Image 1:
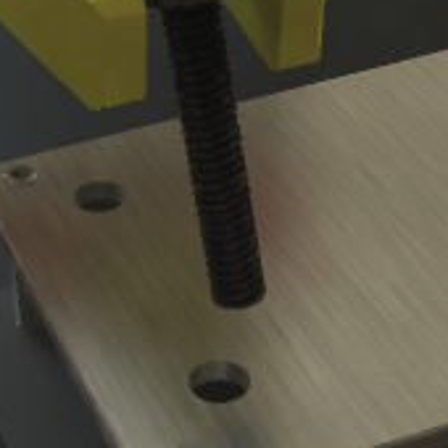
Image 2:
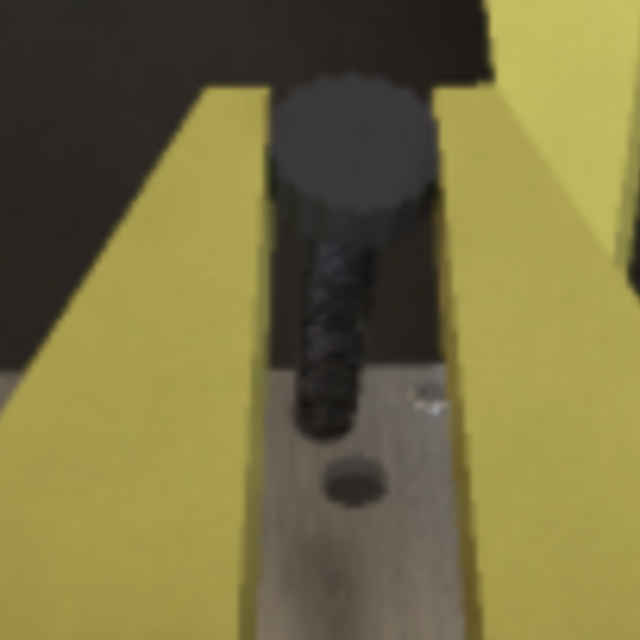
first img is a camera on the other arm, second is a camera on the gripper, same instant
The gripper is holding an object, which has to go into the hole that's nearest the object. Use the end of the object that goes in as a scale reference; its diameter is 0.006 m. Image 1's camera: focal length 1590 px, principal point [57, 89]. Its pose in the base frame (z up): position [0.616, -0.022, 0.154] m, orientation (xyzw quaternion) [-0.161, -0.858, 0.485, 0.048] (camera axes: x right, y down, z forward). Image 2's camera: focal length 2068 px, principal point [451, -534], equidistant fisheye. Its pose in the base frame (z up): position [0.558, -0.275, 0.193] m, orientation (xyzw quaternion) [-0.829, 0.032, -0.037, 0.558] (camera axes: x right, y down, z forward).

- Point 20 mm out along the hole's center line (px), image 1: [215, 234]
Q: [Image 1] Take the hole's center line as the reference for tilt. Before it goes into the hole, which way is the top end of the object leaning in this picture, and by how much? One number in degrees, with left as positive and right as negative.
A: 7°
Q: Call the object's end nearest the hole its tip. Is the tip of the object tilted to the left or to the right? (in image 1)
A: The tip is tilted to the right.
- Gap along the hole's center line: 0.010 m
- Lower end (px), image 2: [323, 419]
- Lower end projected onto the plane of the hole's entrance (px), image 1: [240, 369]
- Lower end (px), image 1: [239, 295]
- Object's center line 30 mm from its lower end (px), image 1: [195, 39]
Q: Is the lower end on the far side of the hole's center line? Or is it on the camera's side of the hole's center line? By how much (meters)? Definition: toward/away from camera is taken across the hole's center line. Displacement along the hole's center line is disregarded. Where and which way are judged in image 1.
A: Far side, 0.002 m
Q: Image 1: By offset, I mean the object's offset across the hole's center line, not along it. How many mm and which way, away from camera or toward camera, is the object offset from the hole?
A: 2 mm away from the camera.
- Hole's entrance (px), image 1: [219, 381]
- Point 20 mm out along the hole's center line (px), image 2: [354, 342]
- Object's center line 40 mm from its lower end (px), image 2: [355, 152]
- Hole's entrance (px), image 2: [354, 481]
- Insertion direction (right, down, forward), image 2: [-0.03, 0.93, 0.38]
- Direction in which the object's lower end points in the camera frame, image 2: [-0.11, 0.85, 0.51]
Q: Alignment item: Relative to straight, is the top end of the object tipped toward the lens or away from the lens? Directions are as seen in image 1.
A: The top end is tipped 7° away from the lens.
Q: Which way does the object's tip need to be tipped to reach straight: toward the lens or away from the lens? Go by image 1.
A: Away from the lens, by 7°.
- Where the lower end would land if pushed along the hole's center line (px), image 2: [325, 488]
